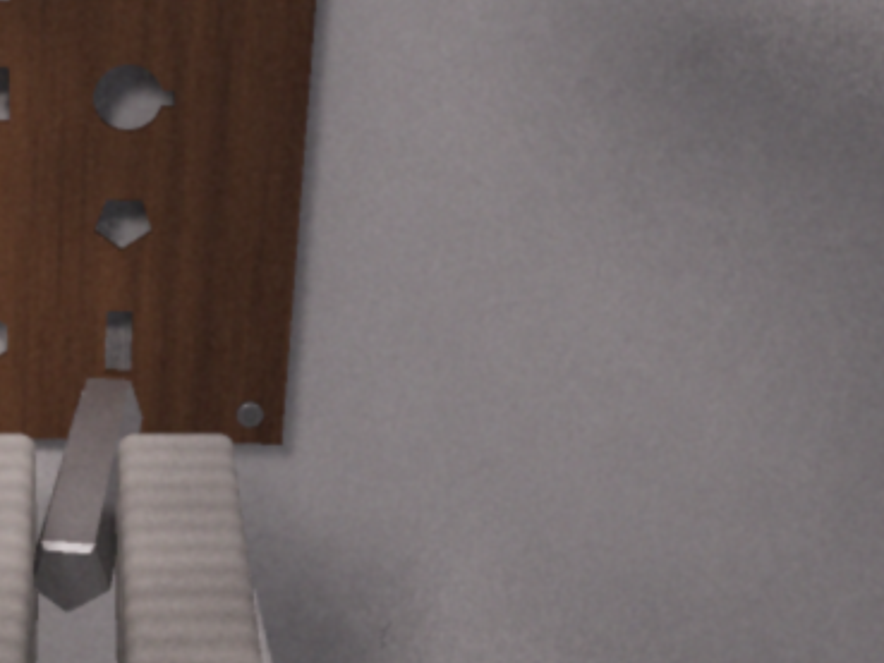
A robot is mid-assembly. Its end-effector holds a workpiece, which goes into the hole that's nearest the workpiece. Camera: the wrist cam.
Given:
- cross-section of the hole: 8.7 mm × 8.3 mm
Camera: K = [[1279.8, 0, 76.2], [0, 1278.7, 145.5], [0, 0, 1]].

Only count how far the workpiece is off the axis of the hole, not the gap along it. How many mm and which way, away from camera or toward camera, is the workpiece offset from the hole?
2.2 mm away from the camera.
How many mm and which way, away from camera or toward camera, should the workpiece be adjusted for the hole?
2.2 mm toward the camera.
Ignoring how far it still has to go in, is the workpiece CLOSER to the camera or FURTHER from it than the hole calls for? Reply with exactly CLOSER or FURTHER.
FURTHER
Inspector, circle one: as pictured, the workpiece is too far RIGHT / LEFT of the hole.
Left
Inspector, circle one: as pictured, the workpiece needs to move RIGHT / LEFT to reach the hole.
Right
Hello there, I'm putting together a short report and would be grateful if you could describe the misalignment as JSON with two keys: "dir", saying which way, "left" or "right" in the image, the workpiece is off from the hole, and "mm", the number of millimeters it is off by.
{"dir": "left", "mm": 3.6}
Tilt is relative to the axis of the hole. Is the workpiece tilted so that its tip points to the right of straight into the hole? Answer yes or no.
yes
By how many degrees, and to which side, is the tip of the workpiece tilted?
8° to the right
